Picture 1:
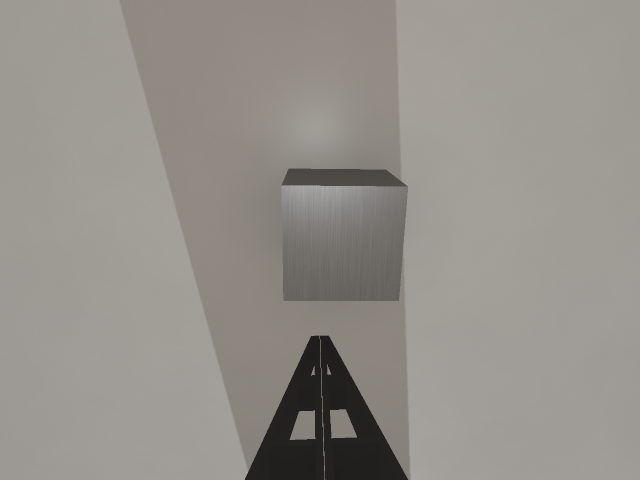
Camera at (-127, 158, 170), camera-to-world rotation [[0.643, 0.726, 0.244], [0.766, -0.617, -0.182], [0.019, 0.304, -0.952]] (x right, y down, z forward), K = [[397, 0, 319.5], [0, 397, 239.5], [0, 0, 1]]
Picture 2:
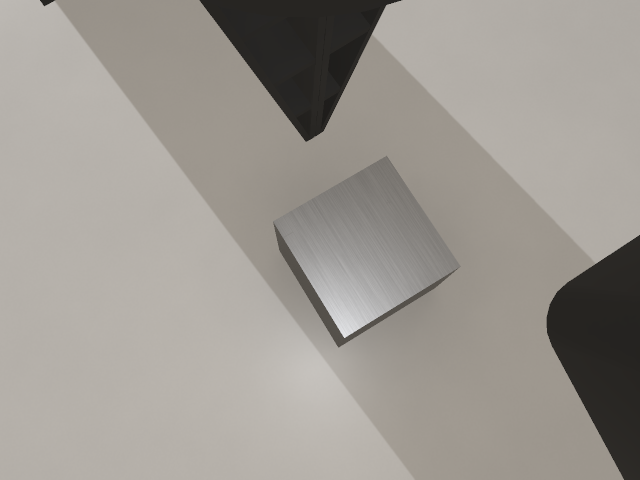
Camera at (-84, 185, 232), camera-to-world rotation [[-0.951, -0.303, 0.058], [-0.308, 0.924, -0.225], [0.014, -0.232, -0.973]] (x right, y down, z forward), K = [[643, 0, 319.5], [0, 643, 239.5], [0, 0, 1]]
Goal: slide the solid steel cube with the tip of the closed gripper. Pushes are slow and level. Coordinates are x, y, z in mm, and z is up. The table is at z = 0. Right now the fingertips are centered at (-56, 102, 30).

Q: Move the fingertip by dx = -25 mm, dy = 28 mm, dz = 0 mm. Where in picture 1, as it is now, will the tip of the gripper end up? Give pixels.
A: (335, 261)

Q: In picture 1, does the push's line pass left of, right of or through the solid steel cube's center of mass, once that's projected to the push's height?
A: Through it

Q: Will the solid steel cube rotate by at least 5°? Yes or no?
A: No
